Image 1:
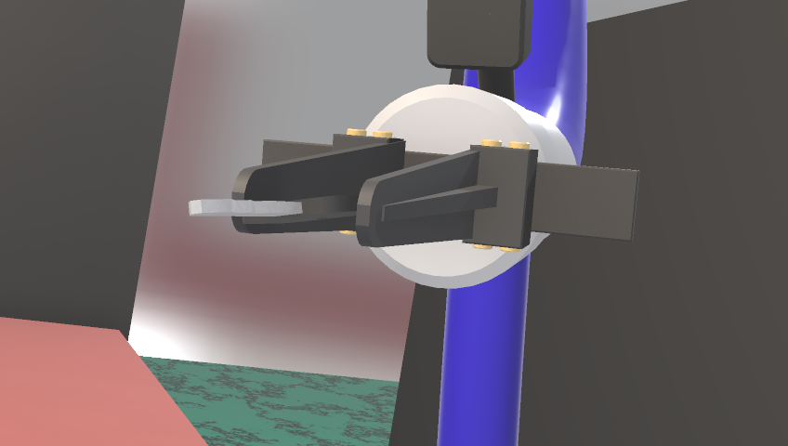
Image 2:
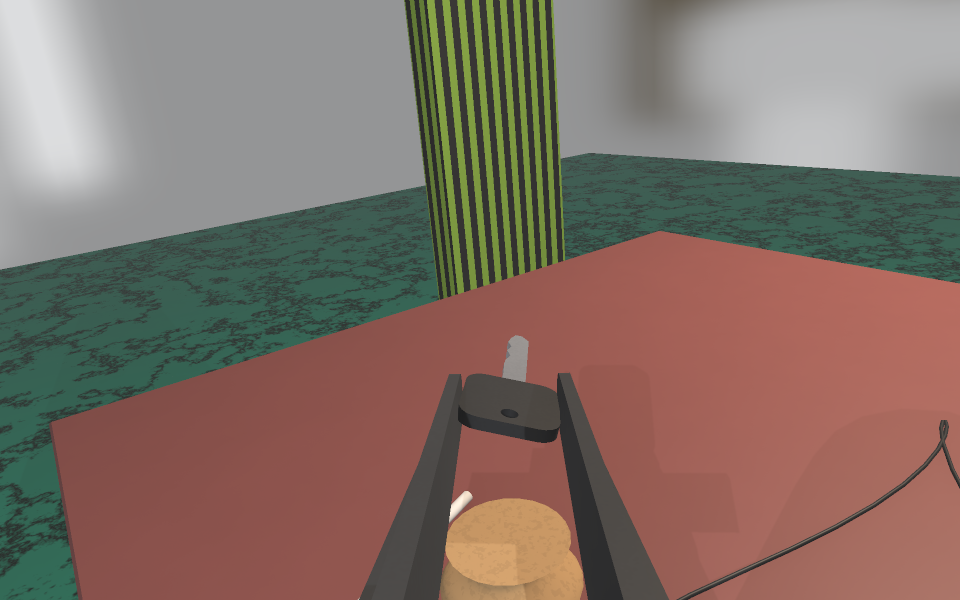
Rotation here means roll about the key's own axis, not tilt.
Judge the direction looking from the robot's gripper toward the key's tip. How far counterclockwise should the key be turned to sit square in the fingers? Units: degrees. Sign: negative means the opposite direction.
+12
